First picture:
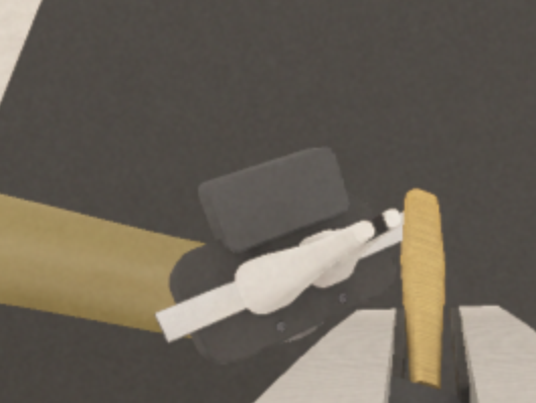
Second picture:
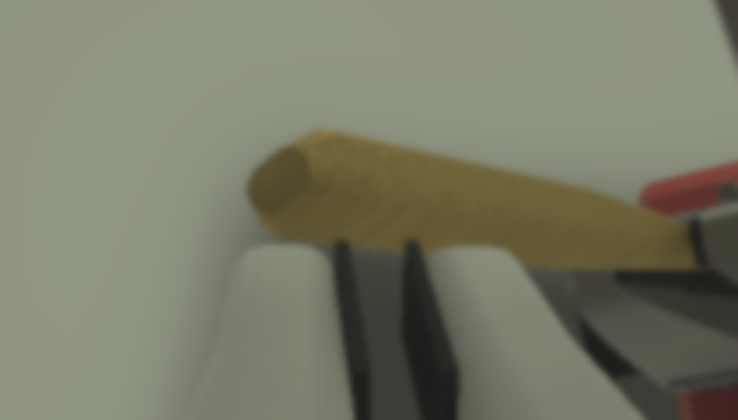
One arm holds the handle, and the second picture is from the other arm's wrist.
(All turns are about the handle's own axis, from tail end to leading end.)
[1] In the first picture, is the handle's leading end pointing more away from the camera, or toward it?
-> away

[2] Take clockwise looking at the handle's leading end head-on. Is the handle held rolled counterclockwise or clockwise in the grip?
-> counterclockwise

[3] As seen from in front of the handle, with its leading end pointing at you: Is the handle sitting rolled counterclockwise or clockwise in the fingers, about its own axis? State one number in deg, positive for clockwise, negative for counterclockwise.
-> -21

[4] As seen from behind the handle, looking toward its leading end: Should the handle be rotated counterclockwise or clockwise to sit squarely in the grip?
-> counterclockwise
